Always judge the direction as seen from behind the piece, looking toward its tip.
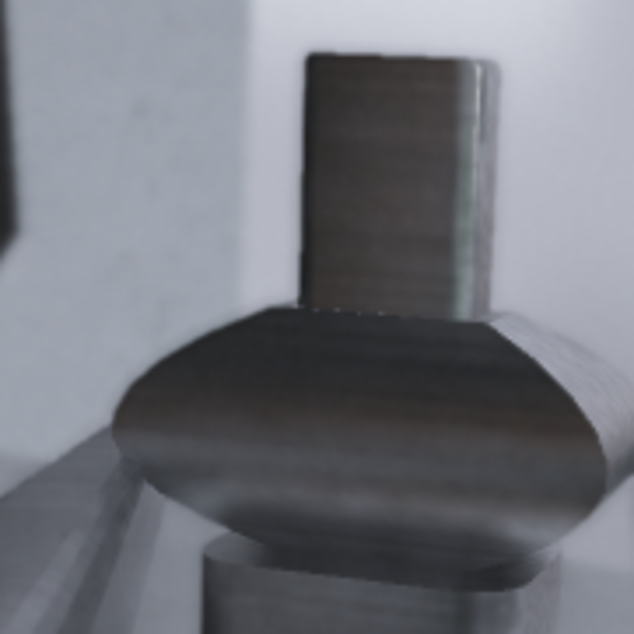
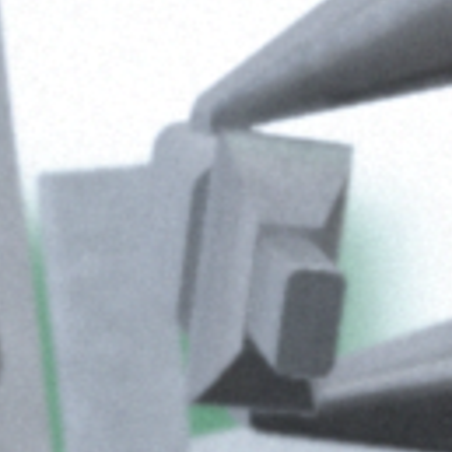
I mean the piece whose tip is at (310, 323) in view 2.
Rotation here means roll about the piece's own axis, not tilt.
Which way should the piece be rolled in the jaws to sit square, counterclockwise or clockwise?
Clockwise
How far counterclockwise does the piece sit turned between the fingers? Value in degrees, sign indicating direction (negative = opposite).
15.1
